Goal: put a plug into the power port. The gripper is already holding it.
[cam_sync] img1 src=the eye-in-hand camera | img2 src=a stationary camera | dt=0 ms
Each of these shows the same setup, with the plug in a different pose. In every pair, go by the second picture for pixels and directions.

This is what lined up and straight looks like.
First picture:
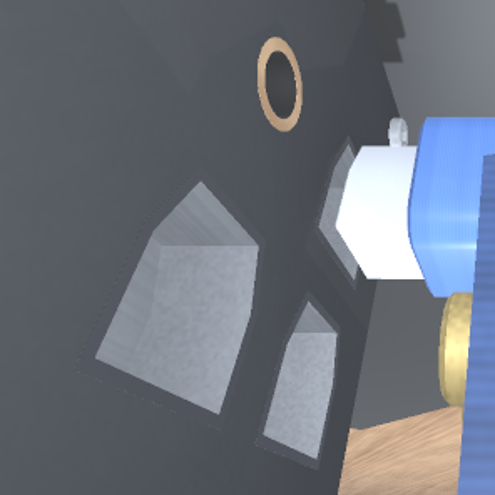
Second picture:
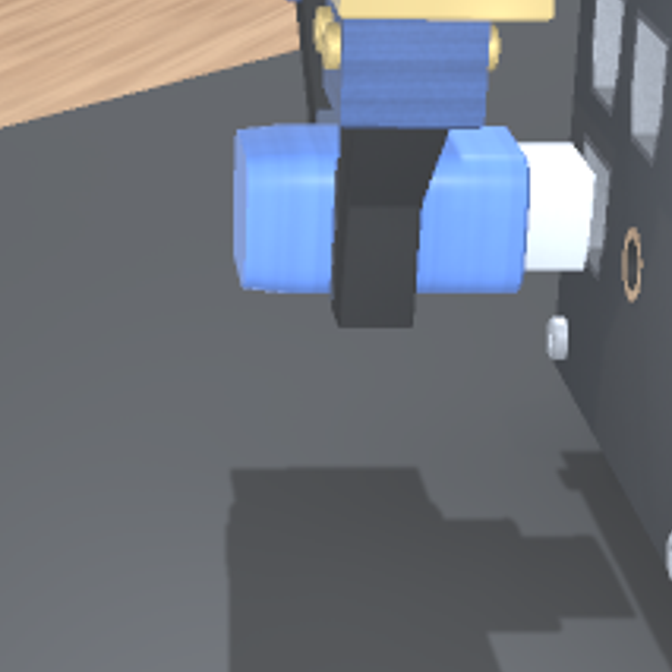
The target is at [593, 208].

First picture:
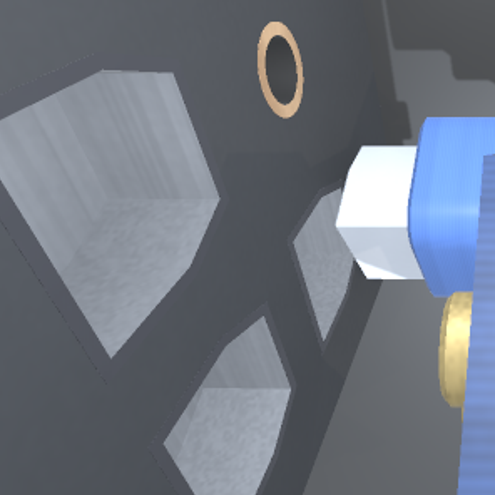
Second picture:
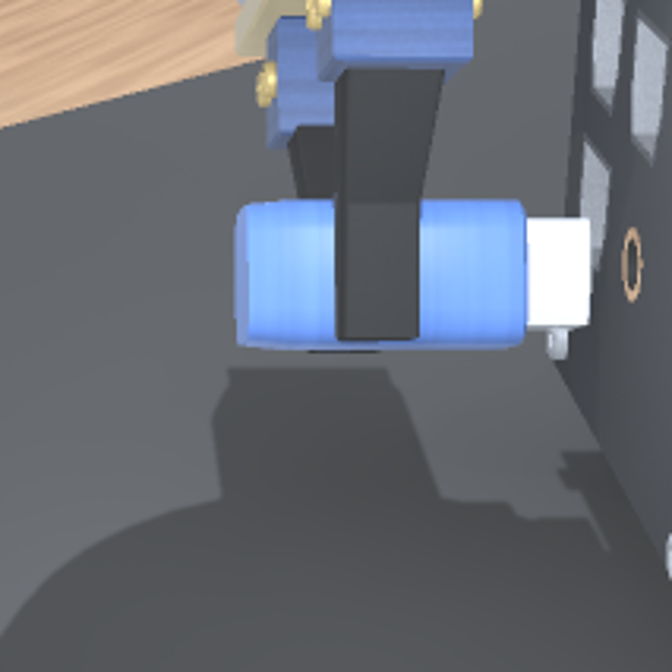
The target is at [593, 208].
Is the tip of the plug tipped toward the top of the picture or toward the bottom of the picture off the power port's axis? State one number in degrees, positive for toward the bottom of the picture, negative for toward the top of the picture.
0
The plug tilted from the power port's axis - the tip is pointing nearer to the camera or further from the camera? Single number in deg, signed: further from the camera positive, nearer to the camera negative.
0
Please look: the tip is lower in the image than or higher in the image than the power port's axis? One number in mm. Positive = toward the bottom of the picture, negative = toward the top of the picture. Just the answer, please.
+9.0
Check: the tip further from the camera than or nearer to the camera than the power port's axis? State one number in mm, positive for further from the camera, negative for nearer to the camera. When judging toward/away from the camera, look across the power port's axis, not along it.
+2.5
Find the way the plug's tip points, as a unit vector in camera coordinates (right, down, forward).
[1.00, 0.00, 0.10]

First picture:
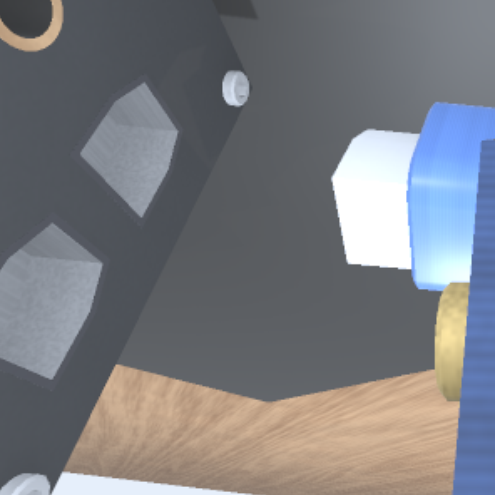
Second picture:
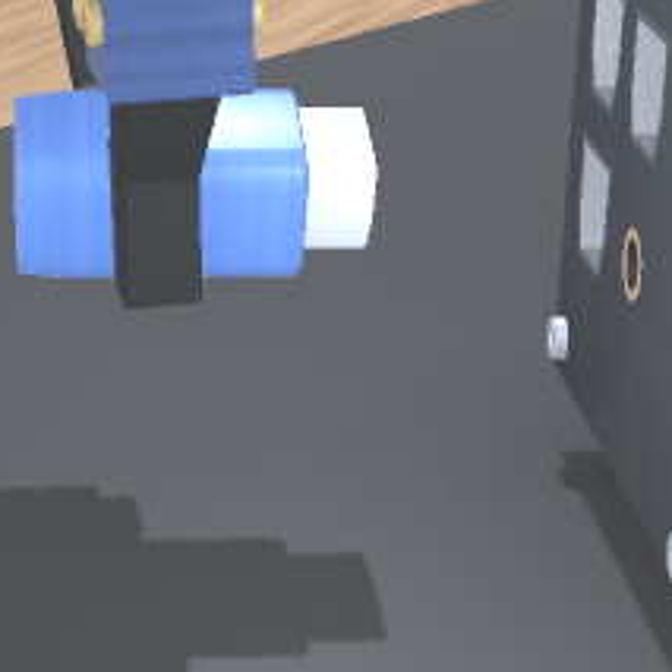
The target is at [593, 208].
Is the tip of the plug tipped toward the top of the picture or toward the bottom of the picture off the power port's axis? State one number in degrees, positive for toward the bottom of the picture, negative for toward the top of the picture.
-1
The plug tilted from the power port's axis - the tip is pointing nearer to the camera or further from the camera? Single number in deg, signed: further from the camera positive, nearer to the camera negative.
+1
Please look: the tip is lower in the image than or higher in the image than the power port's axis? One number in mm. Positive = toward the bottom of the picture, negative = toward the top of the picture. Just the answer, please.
-3.4
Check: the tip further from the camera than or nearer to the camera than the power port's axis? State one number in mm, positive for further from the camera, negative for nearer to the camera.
-2.8
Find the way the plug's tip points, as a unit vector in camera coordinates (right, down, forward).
[0.99, -0.01, 0.11]

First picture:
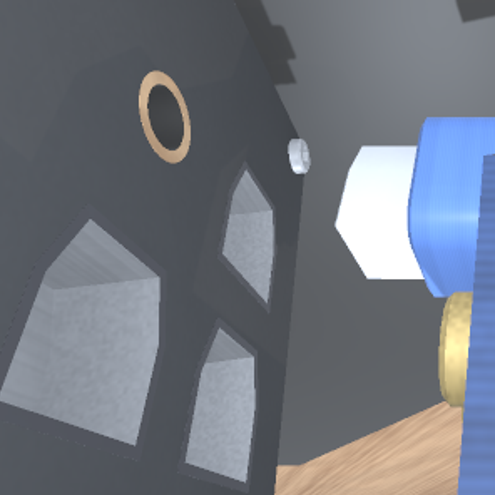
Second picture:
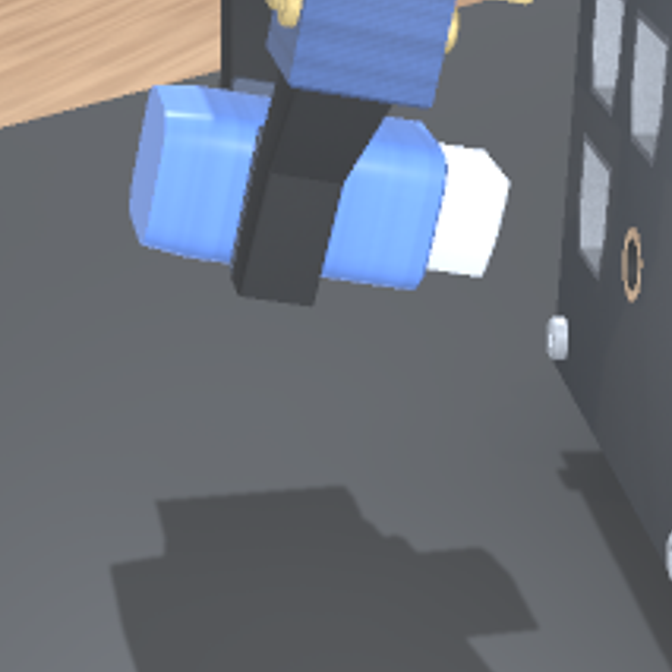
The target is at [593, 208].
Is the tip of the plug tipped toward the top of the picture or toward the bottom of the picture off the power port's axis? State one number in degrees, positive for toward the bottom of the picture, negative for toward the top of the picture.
+8
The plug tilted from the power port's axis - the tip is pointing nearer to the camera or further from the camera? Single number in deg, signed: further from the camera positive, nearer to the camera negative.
+6
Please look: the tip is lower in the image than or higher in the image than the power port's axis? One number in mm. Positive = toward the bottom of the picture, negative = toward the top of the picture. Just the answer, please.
+1.0
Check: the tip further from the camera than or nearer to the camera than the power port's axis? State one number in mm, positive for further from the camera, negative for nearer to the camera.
-2.7
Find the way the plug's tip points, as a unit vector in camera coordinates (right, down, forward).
[0.97, 0.14, 0.20]

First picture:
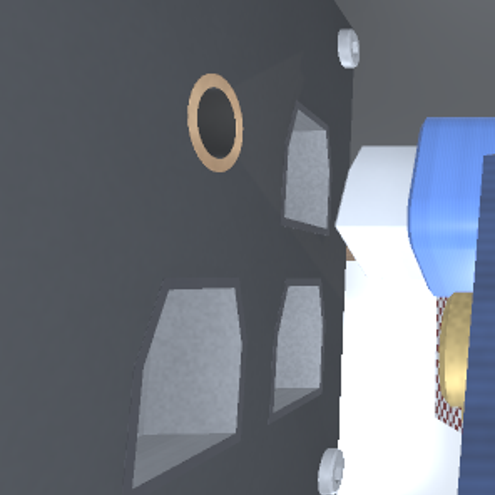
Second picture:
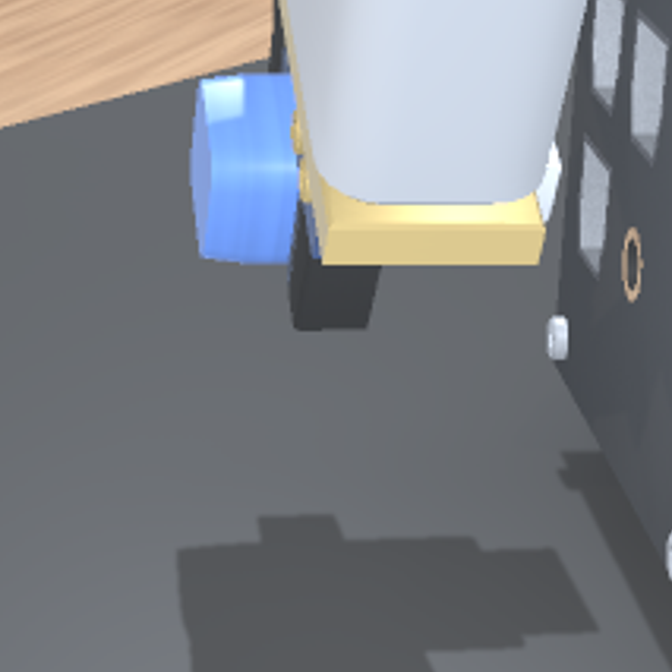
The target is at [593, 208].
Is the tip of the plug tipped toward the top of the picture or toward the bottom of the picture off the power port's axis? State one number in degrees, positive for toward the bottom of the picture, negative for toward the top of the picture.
0
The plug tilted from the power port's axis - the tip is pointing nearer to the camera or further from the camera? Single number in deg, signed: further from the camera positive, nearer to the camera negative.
+3
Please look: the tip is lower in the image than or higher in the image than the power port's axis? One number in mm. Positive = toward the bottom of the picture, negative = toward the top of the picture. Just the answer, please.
-5.0
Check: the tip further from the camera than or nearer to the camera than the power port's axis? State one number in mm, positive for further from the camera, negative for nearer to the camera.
-1.6
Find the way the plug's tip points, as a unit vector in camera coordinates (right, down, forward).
[0.99, 0.00, 0.14]

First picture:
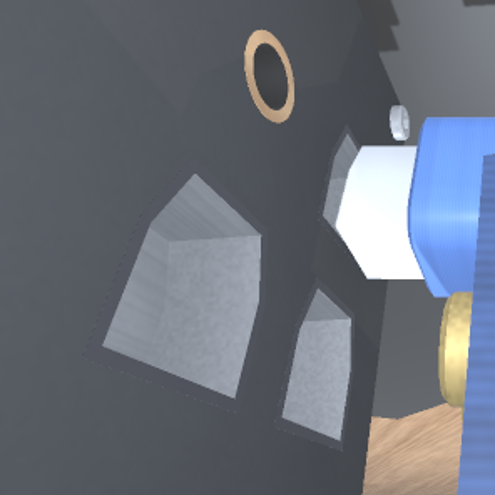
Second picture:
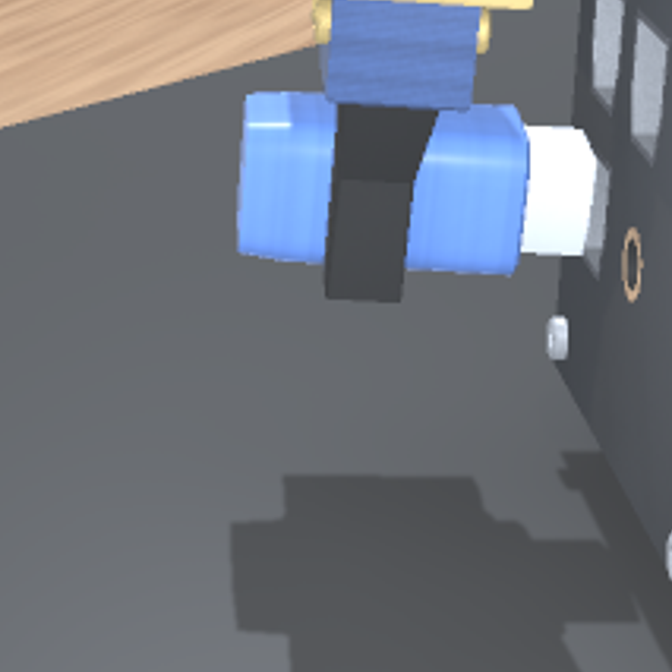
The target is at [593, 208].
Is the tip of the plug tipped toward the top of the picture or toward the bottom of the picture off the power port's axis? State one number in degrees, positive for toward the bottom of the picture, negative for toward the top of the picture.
+4
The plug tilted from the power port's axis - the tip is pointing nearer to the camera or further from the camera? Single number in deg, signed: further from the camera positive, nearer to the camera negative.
-3
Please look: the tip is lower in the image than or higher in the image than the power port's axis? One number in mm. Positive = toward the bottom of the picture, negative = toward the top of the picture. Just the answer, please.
-1.9
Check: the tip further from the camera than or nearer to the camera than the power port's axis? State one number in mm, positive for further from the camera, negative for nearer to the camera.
-0.5
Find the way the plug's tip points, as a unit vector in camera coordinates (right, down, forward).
[1.00, 0.06, 0.04]
